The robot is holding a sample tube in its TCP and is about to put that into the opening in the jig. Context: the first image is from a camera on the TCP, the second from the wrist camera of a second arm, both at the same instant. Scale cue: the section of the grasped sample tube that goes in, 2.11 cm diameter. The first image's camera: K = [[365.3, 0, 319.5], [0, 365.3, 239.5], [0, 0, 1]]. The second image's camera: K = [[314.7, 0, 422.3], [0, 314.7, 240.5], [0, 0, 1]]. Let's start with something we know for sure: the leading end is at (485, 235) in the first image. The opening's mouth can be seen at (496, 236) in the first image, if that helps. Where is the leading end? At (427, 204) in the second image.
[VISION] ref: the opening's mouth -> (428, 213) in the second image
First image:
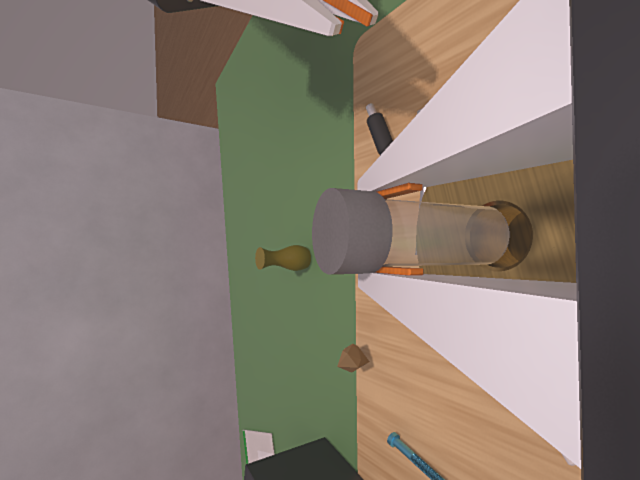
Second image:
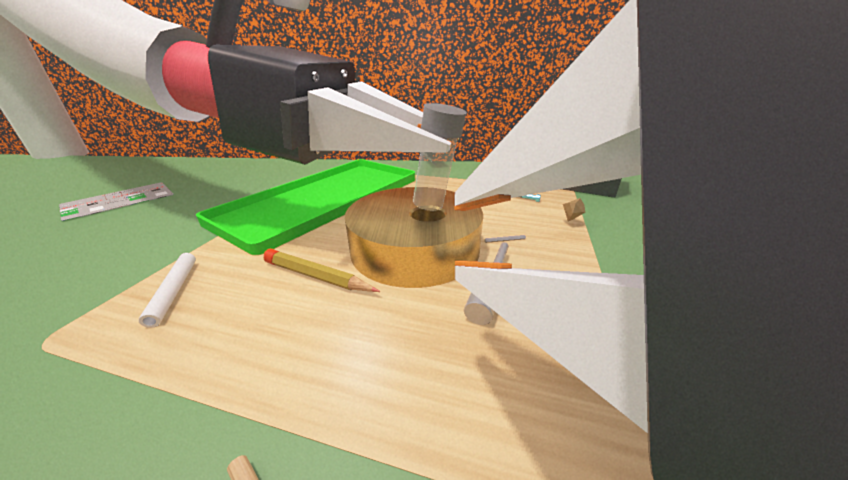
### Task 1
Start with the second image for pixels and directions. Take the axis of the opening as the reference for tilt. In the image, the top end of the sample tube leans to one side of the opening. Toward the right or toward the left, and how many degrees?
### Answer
Toward the right, 9.4°
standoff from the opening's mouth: 7.0 mm
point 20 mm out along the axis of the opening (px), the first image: (463, 234)
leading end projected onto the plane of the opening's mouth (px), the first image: (496, 236)
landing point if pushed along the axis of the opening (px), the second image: (427, 213)
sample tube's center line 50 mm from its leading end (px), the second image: (441, 131)
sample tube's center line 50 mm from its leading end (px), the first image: (367, 232)

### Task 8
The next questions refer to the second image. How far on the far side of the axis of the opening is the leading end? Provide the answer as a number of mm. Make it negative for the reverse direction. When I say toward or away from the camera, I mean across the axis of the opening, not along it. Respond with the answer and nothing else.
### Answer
0.1

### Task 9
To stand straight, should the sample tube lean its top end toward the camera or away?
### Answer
away

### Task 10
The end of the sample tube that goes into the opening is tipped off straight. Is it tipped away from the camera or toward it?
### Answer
away
